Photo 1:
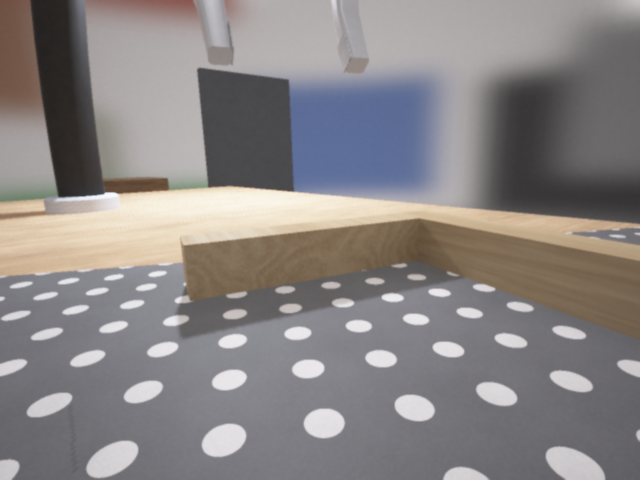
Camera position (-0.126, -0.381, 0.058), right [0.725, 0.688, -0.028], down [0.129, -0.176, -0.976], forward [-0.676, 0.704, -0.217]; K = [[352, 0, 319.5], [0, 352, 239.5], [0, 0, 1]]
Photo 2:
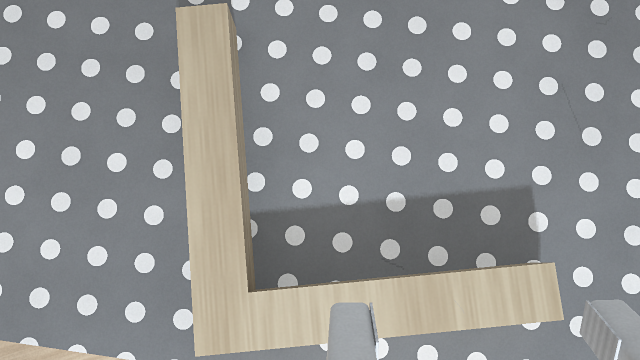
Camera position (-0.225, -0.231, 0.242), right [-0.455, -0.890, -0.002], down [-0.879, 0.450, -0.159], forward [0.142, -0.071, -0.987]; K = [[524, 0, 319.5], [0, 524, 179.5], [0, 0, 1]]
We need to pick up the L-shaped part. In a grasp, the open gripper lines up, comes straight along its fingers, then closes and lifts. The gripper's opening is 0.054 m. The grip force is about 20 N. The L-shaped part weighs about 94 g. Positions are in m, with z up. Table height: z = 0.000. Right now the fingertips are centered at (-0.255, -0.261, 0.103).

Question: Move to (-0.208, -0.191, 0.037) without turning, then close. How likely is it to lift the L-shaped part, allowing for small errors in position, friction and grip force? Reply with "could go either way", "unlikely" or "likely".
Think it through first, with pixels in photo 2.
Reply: Open fingertips: (138, 272) and (278, 271)
Their height above the table: 0.037 m
Way in: clear.
Between the pads: nothing. They close 0.010 m short of it.
Answer: unlikely

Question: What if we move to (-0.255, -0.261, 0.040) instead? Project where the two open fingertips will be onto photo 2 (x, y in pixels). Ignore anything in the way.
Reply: (356, 301) and (500, 299)

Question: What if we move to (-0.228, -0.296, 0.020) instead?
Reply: (396, 202) and (523, 200)

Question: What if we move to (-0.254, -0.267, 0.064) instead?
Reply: (373, 294) and (536, 293)
